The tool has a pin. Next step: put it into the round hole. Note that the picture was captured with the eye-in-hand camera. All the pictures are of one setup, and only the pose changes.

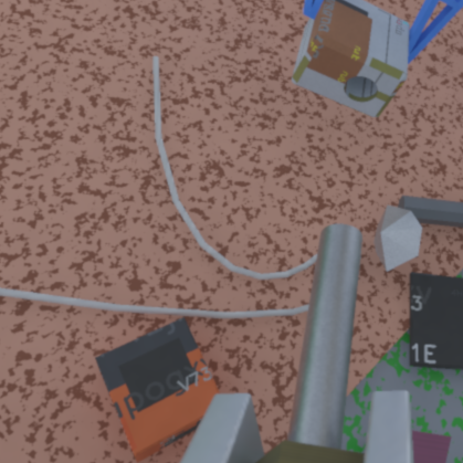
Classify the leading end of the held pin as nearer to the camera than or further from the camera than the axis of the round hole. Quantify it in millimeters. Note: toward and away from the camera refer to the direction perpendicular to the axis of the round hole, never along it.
0.0 mm
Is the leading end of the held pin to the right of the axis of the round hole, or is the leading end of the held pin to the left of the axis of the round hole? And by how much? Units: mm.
0.0 mm
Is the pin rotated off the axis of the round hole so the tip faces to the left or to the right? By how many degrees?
0 degrees
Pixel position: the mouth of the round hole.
(360, 89)

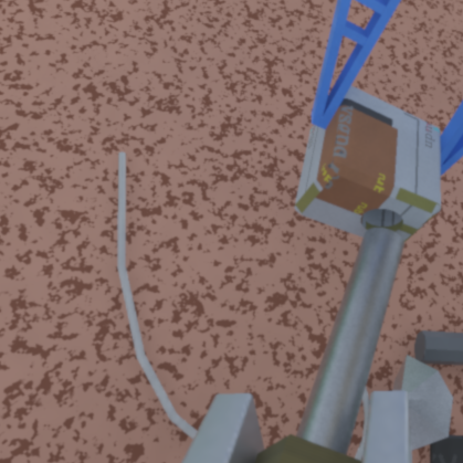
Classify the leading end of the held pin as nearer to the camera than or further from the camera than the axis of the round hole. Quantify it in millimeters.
3.6 mm further
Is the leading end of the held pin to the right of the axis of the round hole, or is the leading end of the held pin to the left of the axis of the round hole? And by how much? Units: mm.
1.0 mm right
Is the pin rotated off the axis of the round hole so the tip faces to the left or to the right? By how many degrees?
11 degrees right
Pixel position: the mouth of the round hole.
(381, 221)

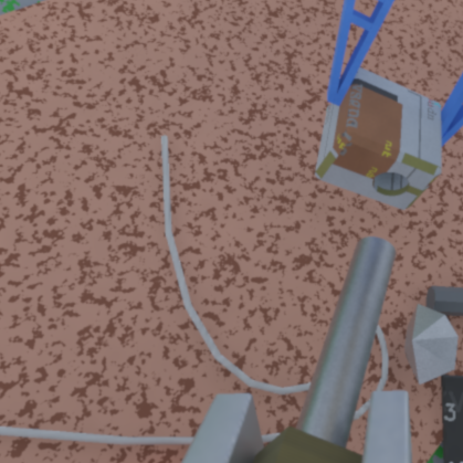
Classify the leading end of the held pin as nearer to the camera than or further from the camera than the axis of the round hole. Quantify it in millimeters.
2.5 mm nearer
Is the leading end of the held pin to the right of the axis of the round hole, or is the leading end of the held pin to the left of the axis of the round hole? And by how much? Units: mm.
3.1 mm left
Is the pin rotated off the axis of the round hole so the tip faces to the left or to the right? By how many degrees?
9 degrees right
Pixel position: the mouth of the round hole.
(390, 184)

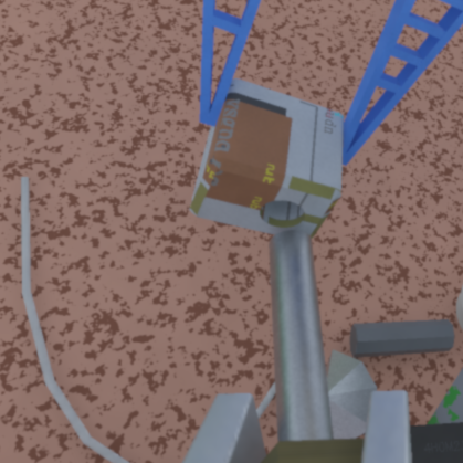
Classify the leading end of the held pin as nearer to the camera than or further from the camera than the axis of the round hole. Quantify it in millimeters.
9.5 mm further
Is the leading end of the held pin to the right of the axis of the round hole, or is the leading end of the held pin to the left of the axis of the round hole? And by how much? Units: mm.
3.1 mm right
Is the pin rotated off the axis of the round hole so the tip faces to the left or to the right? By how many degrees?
8 degrees left
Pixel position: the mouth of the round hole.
(282, 214)

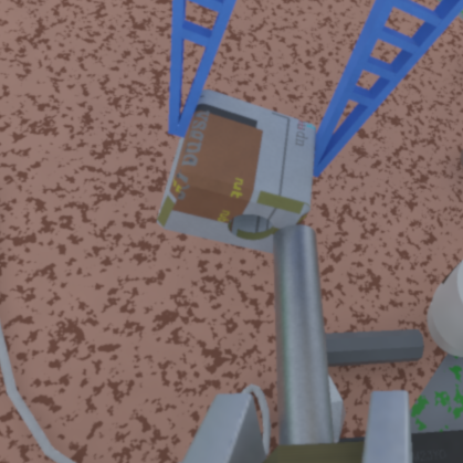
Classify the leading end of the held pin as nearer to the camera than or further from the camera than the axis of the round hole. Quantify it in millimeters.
1.9 mm further
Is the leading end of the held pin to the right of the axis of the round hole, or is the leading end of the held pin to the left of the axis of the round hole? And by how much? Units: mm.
12.2 mm right
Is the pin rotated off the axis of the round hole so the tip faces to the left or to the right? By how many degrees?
7 degrees left
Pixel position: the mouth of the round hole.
(251, 227)

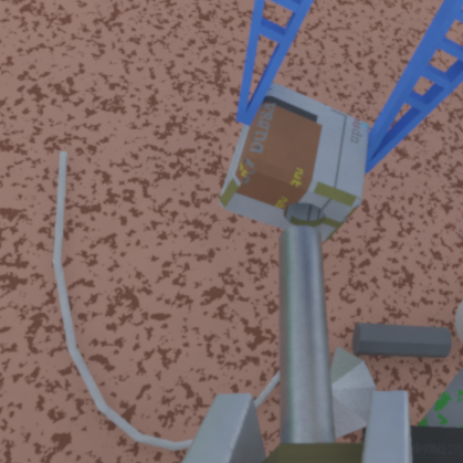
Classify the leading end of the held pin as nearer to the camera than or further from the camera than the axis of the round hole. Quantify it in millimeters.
0.0 mm
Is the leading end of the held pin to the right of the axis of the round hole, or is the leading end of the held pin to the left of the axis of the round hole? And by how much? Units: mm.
0.0 mm
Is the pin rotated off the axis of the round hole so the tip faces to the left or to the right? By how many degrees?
10 degrees left
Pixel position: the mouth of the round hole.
(304, 215)

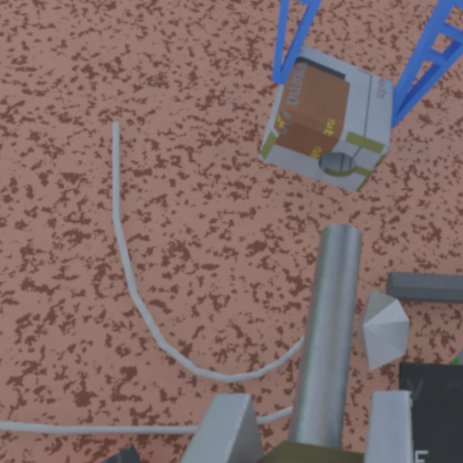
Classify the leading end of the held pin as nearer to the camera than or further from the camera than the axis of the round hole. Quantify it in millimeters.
1.2 mm nearer
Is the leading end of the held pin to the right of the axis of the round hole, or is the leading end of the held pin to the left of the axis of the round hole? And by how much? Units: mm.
4.2 mm right
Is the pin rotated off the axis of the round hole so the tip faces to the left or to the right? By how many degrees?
0 degrees
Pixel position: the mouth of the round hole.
(337, 164)

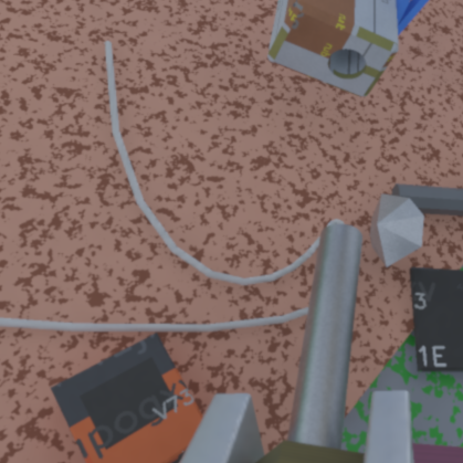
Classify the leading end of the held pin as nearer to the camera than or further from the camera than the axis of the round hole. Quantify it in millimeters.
21.5 mm further
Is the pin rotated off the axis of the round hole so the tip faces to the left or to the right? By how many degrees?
4 degrees right
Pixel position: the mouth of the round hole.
(347, 64)
